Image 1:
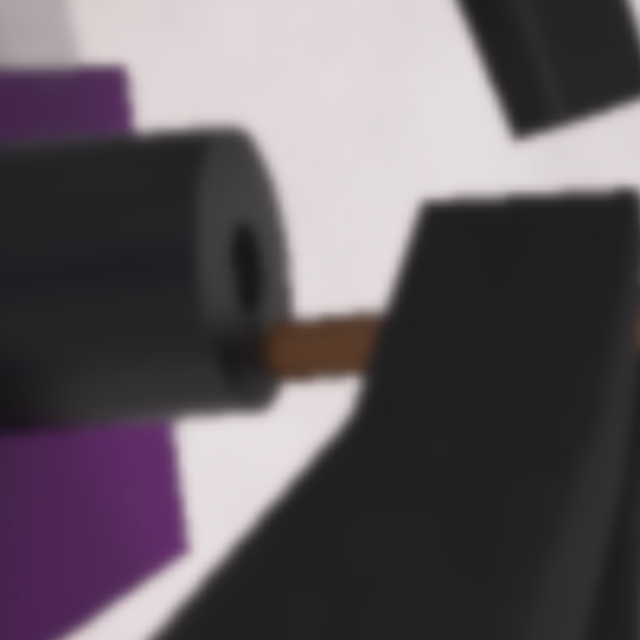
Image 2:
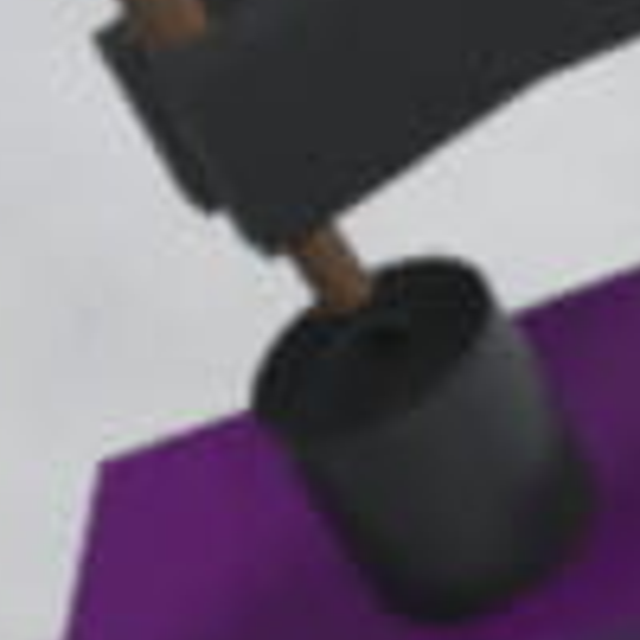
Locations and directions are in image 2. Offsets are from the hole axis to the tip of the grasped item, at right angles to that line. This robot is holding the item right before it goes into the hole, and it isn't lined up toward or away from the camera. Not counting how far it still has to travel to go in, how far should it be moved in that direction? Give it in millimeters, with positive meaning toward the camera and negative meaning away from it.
+6 mm
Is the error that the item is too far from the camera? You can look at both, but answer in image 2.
Yes
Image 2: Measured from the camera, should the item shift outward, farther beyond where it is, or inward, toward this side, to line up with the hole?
Inward
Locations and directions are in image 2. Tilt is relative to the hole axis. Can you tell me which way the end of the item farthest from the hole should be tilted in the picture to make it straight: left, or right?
Right
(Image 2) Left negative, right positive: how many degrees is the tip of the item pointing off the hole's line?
2°
